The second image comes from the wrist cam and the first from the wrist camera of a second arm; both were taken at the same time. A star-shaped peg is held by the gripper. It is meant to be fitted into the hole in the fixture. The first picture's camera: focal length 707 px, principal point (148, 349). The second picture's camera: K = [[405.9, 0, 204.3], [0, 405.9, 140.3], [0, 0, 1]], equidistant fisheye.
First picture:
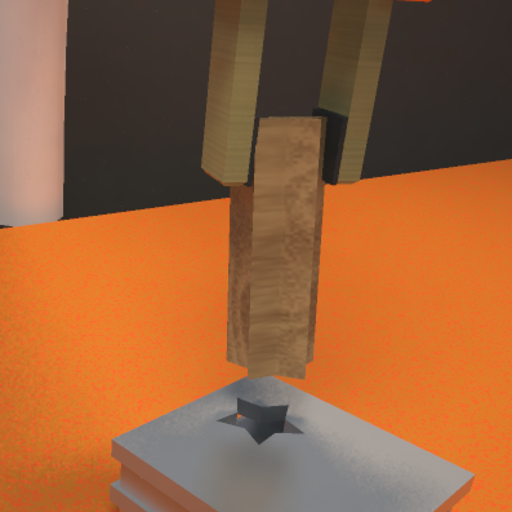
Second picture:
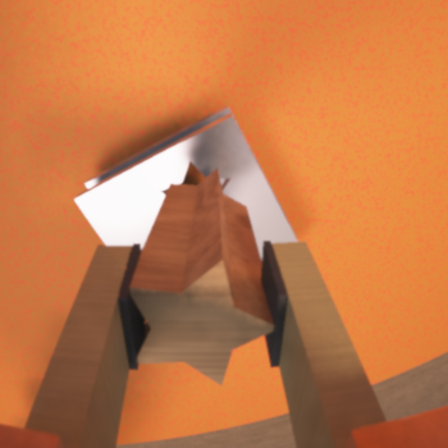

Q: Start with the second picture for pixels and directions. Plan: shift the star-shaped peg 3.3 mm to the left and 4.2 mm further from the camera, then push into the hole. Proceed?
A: Not yet. Tilt the star-shaped peg's tail end 8° further from the camera, pivoting on its tip. Turn it 28° anticlockwise, as seen from its tail end. Then make that move, and guide it straight in.

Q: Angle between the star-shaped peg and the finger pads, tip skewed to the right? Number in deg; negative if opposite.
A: 2
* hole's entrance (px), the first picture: (261, 419)
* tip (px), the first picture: (271, 365)
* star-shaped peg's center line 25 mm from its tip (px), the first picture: (274, 303)
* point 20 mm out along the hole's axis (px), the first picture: (267, 375)
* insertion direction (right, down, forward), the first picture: [-0.05, 0.89, 0.45]
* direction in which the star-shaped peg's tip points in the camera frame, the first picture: [0.02, 0.94, 0.33]
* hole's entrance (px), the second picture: (197, 195)
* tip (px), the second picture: (204, 206)
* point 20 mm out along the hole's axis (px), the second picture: (197, 214)
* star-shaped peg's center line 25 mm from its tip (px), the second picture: (203, 227)
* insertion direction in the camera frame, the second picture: [-0.02, -0.27, 0.96]
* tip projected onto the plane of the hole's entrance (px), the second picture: (204, 187)
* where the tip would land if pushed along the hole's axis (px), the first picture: (264, 413)
